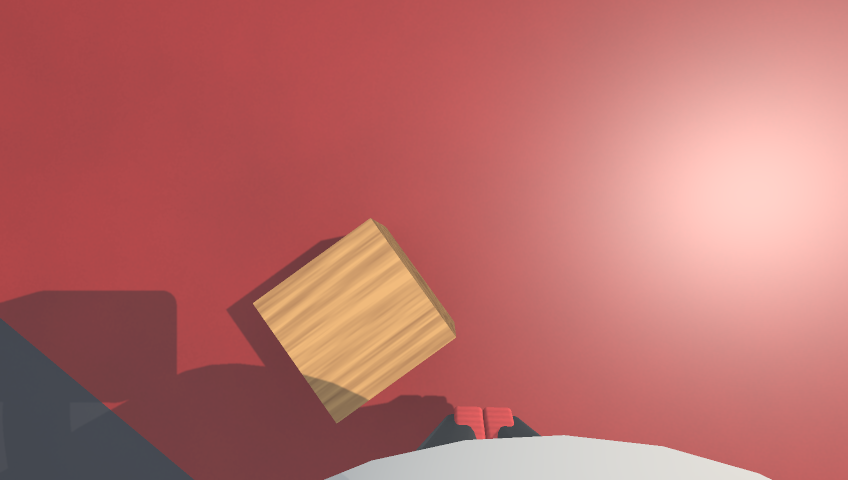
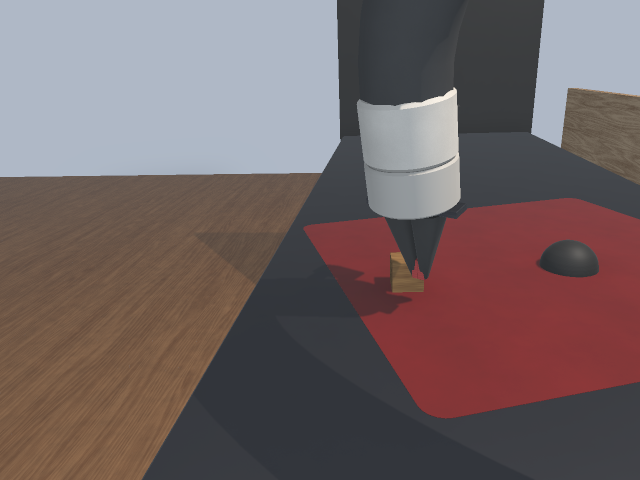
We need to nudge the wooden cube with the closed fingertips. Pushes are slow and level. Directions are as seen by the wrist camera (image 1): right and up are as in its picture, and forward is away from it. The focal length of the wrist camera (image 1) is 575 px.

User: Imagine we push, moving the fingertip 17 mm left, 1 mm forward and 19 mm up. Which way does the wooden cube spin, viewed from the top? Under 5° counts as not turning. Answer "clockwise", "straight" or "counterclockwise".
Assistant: counterclockwise

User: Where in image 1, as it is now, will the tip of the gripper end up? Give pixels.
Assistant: (402, 331)

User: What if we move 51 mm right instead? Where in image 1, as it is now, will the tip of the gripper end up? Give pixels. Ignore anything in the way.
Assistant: (723, 423)

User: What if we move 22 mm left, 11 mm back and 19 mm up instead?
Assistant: (370, 340)

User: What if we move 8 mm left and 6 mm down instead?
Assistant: (443, 452)
